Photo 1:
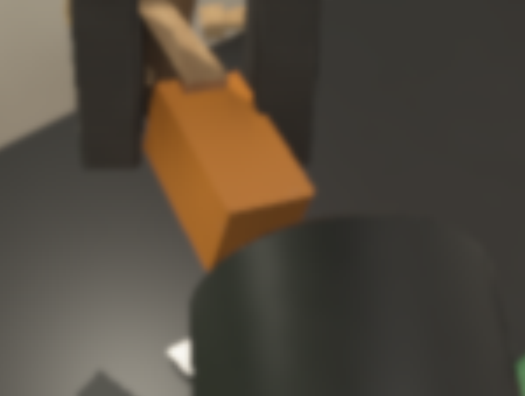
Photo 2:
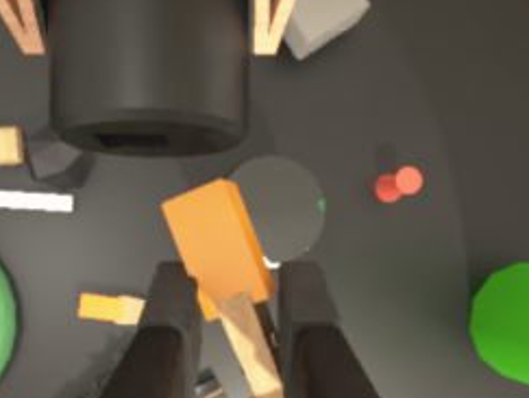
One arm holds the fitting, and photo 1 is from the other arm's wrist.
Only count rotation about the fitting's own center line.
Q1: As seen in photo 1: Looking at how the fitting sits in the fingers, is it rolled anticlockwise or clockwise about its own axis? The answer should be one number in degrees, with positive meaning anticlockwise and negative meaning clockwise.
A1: -11
